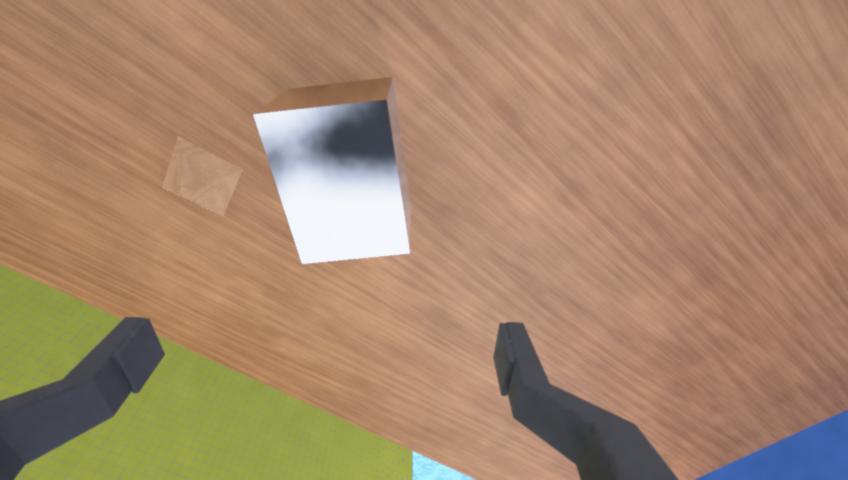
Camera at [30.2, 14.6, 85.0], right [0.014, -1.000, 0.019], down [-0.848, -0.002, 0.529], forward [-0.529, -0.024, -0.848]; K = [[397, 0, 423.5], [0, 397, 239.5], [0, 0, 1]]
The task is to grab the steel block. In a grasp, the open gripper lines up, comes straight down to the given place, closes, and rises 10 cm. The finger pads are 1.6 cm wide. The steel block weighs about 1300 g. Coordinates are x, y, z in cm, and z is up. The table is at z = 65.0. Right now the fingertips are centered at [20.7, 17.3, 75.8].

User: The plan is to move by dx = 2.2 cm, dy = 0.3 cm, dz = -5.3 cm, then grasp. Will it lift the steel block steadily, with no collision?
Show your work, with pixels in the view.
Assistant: Open fingertips: [205, 199] and [472, 206]
Their height above the table: 5.4 cm
Way in: clear.
Between the pads: nothing. They close 0.7 cm short of it.
Answer: No

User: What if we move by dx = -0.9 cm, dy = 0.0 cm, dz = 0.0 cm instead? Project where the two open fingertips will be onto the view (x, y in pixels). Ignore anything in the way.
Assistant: [167, 356] and [492, 359]

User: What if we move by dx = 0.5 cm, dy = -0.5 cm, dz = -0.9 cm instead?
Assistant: [181, 305] and [506, 310]

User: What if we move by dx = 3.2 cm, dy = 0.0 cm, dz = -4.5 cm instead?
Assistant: [195, 186] and [484, 193]

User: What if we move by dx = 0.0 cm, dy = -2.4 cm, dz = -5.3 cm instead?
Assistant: [282, 245] and [529, 250]

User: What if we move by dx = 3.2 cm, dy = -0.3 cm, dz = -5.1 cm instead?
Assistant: [210, 177] and [489, 184]

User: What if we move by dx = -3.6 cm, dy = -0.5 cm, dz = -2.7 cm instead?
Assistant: [235, 350] and [488, 353]

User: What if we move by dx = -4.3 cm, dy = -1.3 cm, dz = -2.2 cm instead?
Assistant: [252, 371] and [506, 373]

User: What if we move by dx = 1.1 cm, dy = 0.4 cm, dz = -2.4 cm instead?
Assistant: [174, 265] and [477, 270]
